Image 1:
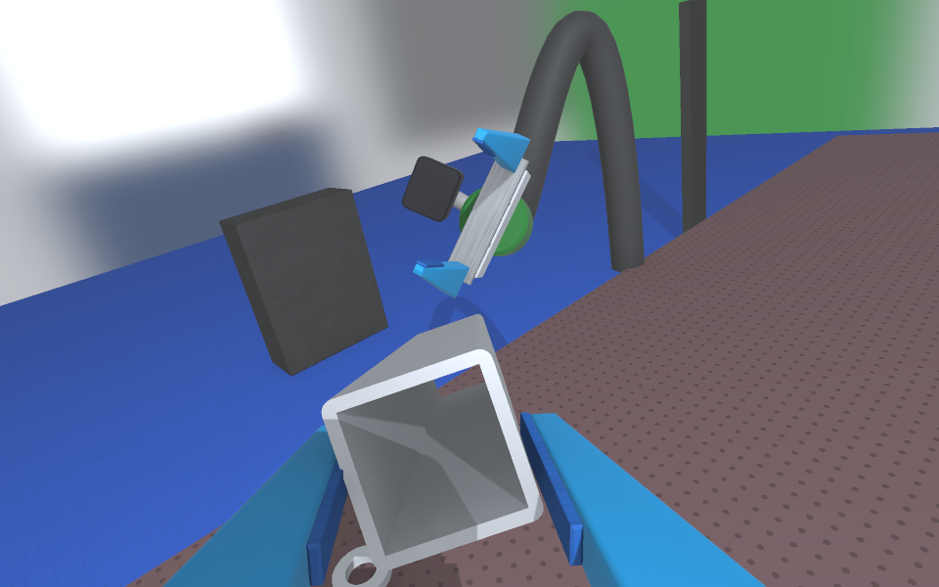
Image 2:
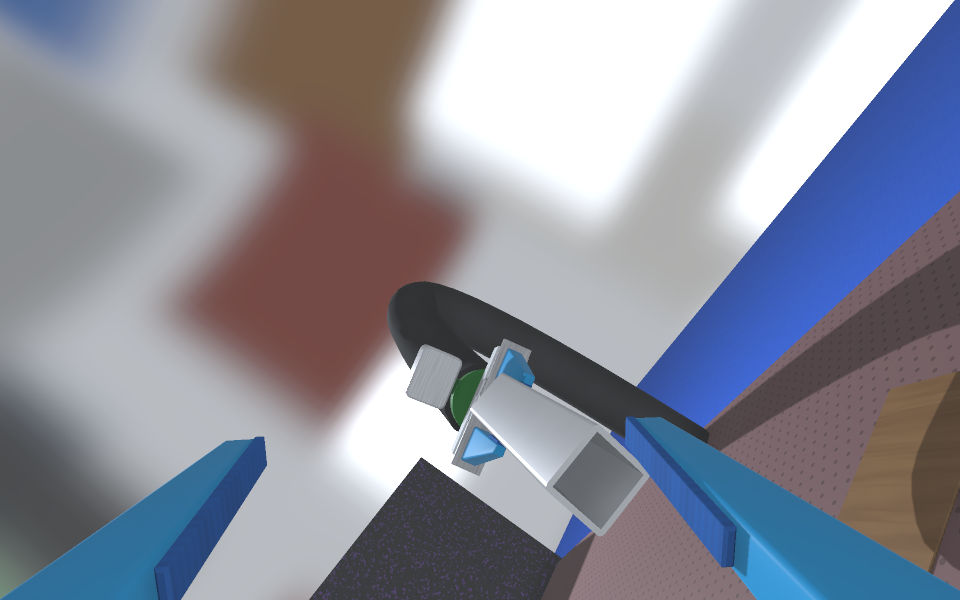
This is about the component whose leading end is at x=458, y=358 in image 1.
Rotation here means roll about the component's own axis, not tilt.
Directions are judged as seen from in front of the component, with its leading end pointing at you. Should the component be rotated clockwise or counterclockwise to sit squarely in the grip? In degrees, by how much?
17° counterclockwise

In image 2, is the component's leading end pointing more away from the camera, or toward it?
Toward

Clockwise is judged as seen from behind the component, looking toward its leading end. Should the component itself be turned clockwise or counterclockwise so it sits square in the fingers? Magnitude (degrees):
17° clockwise

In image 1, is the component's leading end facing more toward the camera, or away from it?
Away
